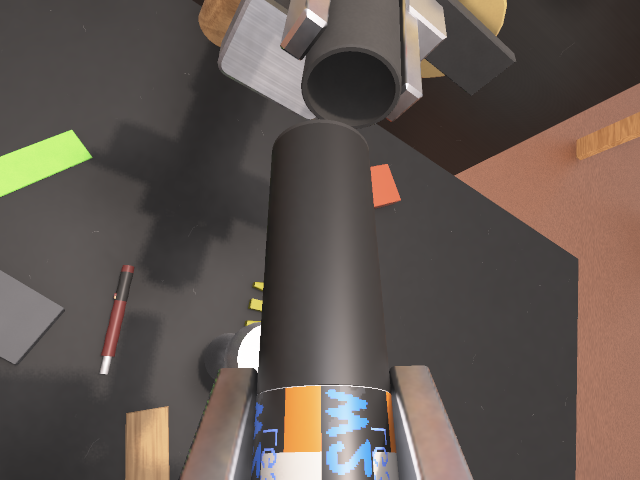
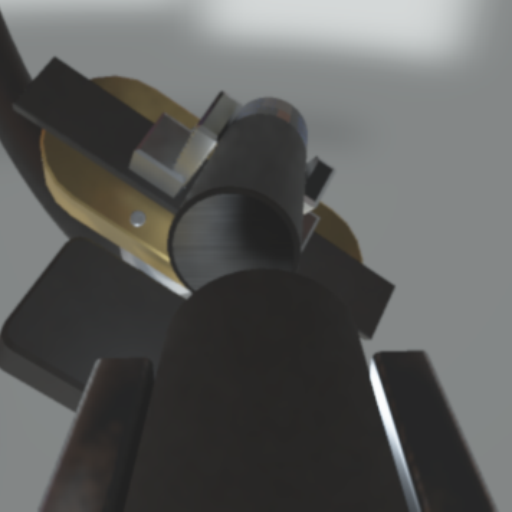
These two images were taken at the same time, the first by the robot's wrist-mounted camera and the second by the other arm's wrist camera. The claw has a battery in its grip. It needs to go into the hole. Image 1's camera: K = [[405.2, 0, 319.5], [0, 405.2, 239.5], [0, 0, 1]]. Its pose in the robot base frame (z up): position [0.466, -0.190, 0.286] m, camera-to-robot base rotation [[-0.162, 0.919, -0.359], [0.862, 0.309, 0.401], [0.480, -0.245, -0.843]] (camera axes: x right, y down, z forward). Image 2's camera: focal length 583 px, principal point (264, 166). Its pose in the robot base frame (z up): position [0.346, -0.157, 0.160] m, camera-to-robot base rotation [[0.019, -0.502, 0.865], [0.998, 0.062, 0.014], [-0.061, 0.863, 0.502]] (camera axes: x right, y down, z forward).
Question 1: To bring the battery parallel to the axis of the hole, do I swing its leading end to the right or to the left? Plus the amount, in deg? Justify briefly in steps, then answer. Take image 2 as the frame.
Leading end at (233, 251)
50 mm back along its center line: (262, 157)
If it were straight, that would be at (240, 152)
The difference has a component of 22.1 px to the right
At about 4.25 px/mm, that's 22.1 / 4.25 = 5.2 mm
Its rear end leans asin(5.2 / 50) = 6° that way, so its leading end points to the left
Answer: 6° right
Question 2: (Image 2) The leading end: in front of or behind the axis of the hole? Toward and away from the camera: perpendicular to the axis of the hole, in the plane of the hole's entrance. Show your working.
Image 2: leading end at (233, 251), hole at (262, 353)
Image 1: leading end at (320, 154), hole at (350, 92)
Let g be the gap along the axis, d the offset away from image 2's camera, and s the offset to the right in image 2
s ≈ -4.3 mm
In image 2 it looks 15.2 mm out along the axis: 0.6 g - 0.8 d - 0.04 s = 15.2
In image 1 it looks -5.6 mm across the axis (right is positive): 0.54 d + 0.84 s = -5.6
Solving: g = 20.1 mm, d = -3.7 mm
Answer: In front
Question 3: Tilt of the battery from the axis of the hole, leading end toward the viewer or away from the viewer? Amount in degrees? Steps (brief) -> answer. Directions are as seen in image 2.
Leading end at (233, 251)
50 mm back along its center line: (262, 157)
If it were straight, that would be at (240, 152)
The difference has a component of 3.4 px away from the viewer
At about 4.04 px/mm, that's 3.4 / 4.04 = 0.8 mm
Its rear end leans asin(0.8 / 50) = 1° that way, so its leading end points toward the viewer
Answer: 1° toward
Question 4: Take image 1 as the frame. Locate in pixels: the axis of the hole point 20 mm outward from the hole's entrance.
(346, 152)
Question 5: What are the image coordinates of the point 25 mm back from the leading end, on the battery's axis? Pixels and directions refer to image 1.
(321, 256)
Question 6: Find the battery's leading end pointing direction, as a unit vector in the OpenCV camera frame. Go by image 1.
[-0.01, -0.87, 0.49]
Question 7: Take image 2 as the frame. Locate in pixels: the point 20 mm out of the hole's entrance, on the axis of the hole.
(260, 273)
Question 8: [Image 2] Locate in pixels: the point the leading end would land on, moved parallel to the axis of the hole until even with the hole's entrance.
(227, 328)
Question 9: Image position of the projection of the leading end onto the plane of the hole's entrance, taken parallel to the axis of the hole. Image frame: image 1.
(327, 93)
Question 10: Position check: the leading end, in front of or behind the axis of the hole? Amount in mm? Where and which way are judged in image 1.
0.9 mm behind
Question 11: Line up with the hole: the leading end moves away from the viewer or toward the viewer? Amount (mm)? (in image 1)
0.9 mm toward
